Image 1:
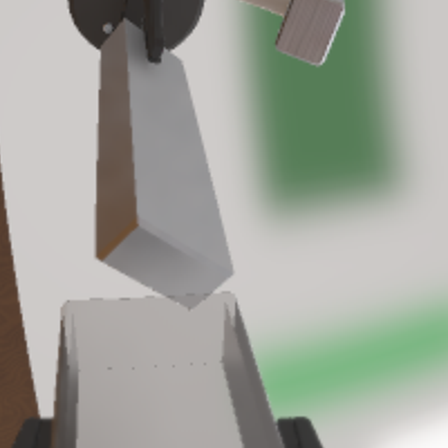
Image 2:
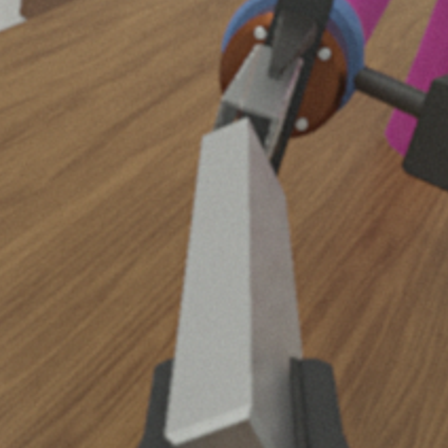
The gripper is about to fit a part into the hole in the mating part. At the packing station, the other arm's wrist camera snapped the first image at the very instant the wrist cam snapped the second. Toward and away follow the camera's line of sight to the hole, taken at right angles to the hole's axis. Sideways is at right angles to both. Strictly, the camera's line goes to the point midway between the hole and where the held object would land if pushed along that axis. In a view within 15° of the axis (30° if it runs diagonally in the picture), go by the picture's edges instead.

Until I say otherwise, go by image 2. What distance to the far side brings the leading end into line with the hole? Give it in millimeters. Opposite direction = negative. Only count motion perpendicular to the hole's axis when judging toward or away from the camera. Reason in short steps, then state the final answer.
Image 2: leading end at [244, 164], hole at [237, 152]
Image 1: leading end at [166, 270], hole at [150, 336]
Let g be the gap along the axis, d the offset away from image 2's camera, and s the offset to the right in image 2
s ≈ 3.6 mm
In image 2 it looks 2.1 mm out along the axis: 0.42 g + 0.91 d - 0.02 s = 2.1
In image 1 it looks 13.6 mm out along the axis: 0.63 g - 0.05 d + 0.77 s = 13.6
Solving: g = 16.8 mm, d = -5.3 mm
Final answer: +5.3

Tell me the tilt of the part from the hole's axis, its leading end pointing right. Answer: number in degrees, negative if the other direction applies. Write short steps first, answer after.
Leading end at [244, 164]
50 mm back along its center line: [244, 255]
If it were straight, that would be at [207, 247]
The difference has a component of 37.1 px right
At about 4.23 px/mm, that's 37.1 / 4.23 = 8.8 mm
Its rear end leans asin(8.8 / 50) = 10° that way, so its leading end points left
Final answer: -10

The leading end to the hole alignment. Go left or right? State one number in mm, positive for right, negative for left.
-3.6

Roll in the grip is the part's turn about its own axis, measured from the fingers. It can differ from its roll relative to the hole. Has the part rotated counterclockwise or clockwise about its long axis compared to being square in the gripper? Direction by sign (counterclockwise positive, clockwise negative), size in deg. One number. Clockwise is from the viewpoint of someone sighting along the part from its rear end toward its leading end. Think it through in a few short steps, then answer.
Across its leading end, its midline runs from [226, 172] to [262, 157]
Square in the fingers, that would run from [224, 164] to [264, 164]
So it's rolled about 24° counterclockwise
Final answer: +24

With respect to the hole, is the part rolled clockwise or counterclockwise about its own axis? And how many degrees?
40 degrees counterclockwise

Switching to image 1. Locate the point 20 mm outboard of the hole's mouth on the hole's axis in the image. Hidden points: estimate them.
[143, 279]

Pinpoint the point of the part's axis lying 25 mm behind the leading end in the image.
[158, 200]

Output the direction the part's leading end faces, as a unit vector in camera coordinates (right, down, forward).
[0.07, 0.51, -0.86]

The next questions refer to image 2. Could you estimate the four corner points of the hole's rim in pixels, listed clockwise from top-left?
[225, 105], [272, 120], [247, 199], [203, 183]

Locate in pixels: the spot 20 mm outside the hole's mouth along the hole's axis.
[224, 178]

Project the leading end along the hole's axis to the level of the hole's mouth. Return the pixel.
[253, 144]

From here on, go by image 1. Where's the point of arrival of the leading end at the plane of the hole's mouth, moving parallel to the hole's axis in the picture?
[174, 317]

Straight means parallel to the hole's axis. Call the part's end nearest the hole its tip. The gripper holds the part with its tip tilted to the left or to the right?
The tip is tilted to the left.

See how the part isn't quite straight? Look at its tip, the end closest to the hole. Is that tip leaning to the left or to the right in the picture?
Left

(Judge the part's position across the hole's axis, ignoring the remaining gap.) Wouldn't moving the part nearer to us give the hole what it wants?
No
